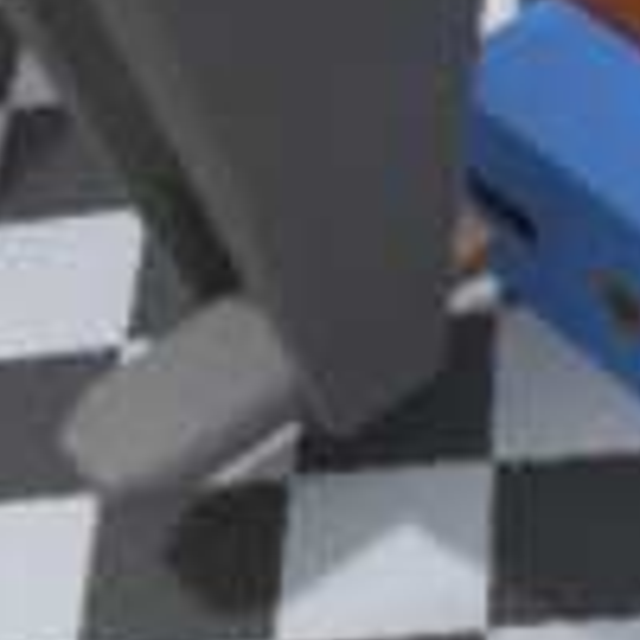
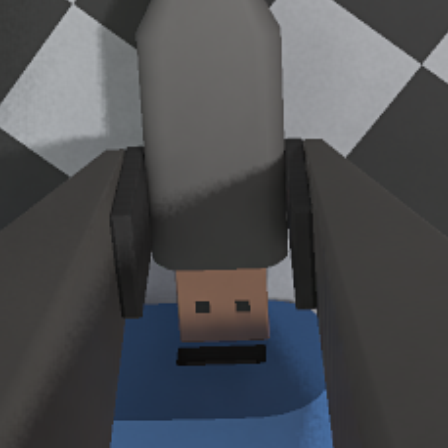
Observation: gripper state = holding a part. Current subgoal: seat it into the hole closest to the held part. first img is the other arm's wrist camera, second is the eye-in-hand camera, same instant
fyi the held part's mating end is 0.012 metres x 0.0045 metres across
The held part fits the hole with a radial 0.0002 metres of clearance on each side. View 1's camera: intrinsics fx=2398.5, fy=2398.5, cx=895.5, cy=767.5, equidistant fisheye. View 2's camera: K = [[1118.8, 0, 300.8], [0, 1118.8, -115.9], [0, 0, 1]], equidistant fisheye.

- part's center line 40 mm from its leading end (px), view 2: (209, 58)
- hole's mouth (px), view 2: (221, 355)
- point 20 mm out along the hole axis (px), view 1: (354, 307)

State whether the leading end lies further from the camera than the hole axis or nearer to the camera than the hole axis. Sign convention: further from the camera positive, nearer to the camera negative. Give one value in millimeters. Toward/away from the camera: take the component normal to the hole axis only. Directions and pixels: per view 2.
-0.4

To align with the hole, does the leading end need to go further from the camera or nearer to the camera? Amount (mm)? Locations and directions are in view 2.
further, 0.4 mm
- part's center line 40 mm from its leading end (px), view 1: (161, 424)
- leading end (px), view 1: (470, 221)
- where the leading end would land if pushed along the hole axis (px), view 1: (497, 203)
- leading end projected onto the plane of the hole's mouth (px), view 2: (227, 356)
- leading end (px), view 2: (225, 333)
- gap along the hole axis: 3.8 mm
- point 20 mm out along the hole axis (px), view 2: (209, 229)
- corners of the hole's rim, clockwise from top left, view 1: (465, 165), (534, 221), (540, 252), (471, 196)
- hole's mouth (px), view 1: (502, 208)
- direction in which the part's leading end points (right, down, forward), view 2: [0.02, 0.99, 0.16]

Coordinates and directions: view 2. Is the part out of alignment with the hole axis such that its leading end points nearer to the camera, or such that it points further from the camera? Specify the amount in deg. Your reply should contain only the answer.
0 deg
